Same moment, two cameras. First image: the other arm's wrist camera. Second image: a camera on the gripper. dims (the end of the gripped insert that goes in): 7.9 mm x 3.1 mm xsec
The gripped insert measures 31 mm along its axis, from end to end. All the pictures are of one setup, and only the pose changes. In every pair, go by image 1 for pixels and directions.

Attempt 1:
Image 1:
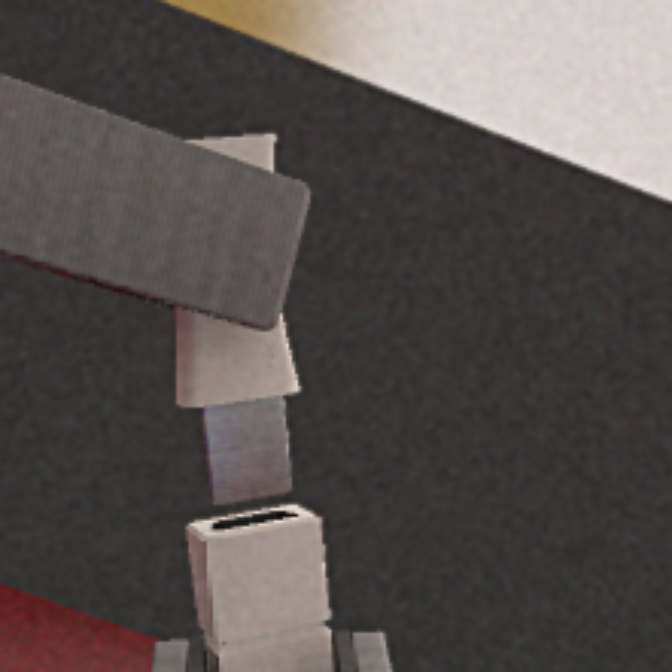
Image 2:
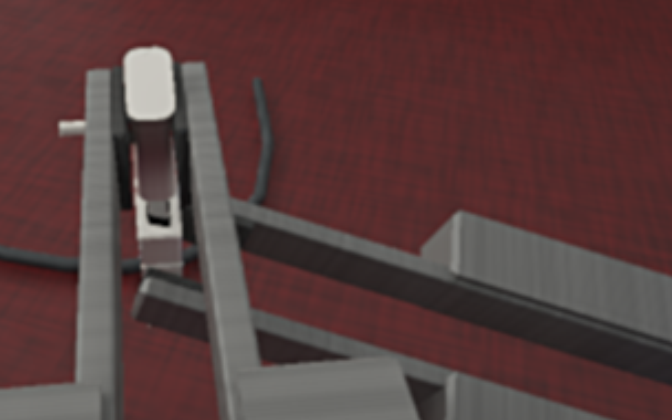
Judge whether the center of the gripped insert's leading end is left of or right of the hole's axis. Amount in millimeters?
0.0 mm
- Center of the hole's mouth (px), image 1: x=252, y=519

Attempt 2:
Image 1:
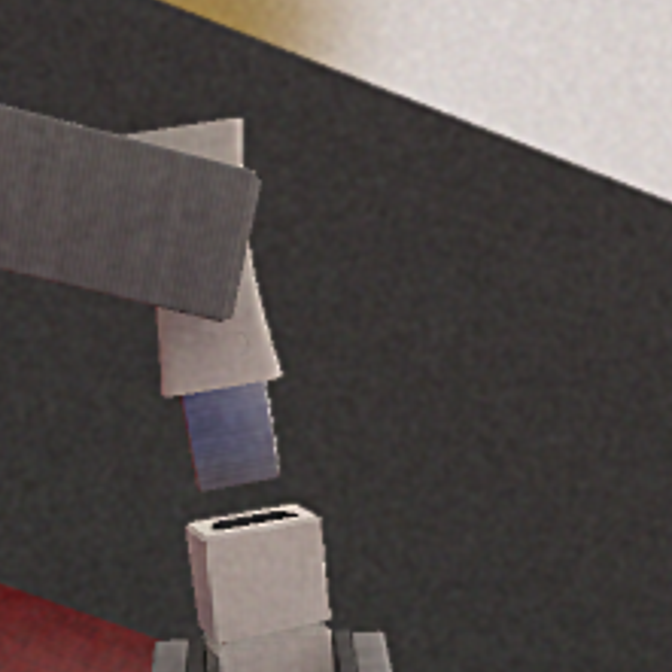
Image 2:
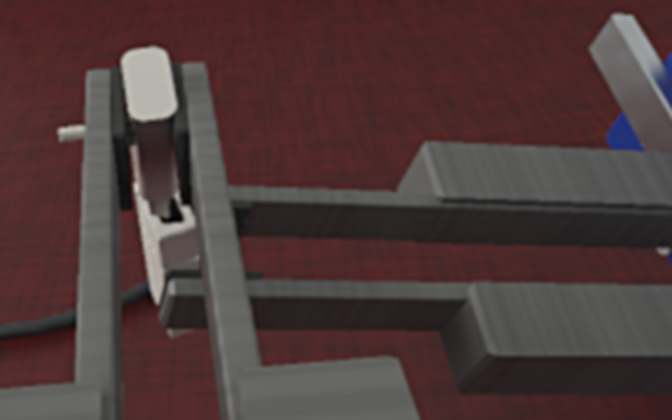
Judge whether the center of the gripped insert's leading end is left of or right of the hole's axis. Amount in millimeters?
0.8 mm left
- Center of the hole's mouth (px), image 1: x=252, y=519

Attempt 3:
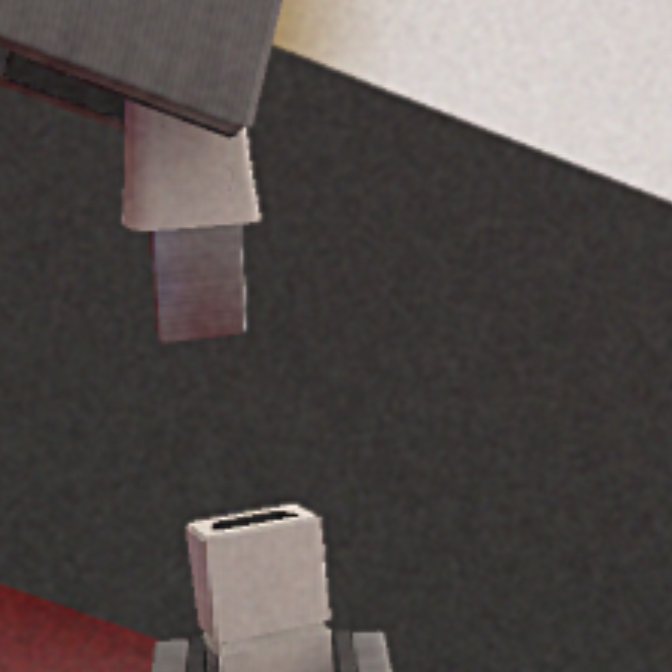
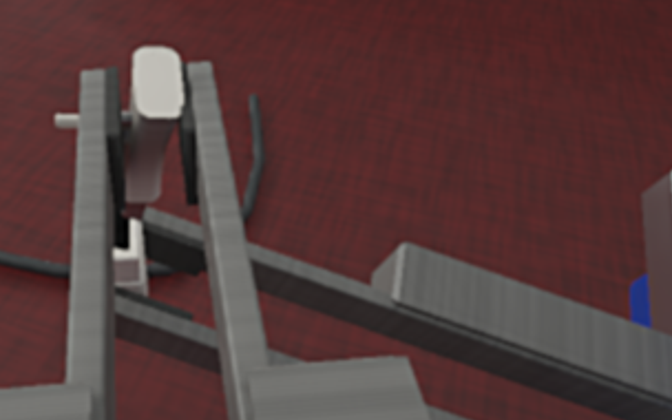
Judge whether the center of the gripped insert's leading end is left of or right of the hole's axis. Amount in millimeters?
2.8 mm left
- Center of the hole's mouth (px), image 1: x=252, y=519
